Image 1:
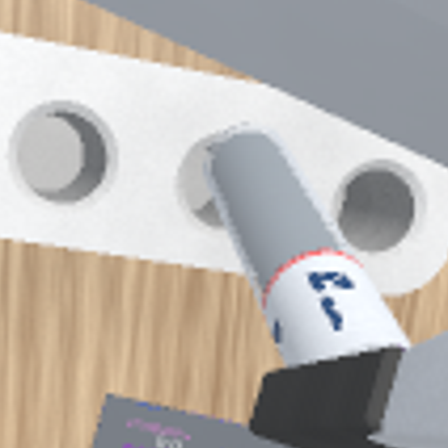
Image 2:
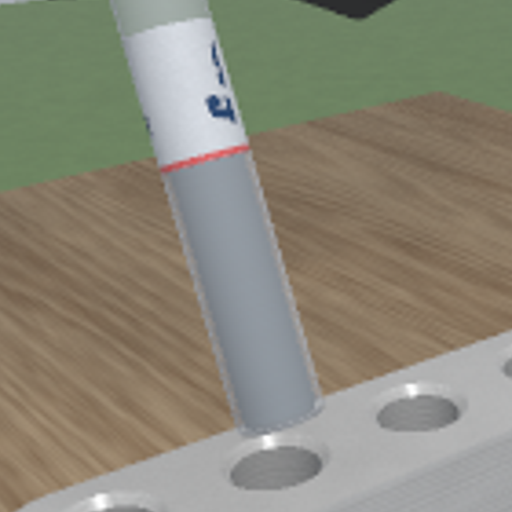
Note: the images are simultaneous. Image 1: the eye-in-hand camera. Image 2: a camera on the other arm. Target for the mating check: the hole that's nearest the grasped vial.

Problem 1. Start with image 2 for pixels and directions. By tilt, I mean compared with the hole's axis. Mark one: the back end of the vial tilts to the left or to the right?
left
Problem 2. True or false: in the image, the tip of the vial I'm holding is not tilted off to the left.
True
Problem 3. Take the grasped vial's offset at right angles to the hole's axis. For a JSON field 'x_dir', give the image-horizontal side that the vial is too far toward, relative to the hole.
right
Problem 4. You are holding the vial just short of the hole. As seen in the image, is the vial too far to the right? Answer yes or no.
Yes
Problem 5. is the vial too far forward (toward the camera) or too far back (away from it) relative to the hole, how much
too far forward, 4.0 mm
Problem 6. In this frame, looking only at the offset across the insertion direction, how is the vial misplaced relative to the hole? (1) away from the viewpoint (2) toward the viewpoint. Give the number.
2
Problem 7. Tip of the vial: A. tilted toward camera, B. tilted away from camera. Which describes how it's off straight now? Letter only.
A
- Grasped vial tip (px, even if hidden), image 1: (245, 163)
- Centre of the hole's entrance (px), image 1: (227, 186)
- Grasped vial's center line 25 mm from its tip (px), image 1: (280, 229)
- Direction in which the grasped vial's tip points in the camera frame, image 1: [-0.18, -0.62, 0.76]
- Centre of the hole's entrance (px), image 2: (275, 460)
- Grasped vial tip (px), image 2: (282, 422)
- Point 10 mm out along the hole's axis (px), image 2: (270, 409)
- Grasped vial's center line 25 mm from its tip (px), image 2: (241, 281)
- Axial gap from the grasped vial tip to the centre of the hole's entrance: 9.2 mm
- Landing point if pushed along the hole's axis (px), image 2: (287, 470)
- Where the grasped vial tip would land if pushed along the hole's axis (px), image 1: (232, 161)
